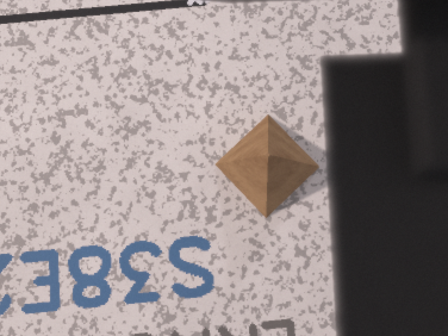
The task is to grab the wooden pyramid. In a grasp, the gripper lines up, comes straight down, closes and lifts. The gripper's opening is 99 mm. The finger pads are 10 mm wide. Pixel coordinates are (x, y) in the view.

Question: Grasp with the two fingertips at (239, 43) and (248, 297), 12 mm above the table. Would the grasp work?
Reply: No
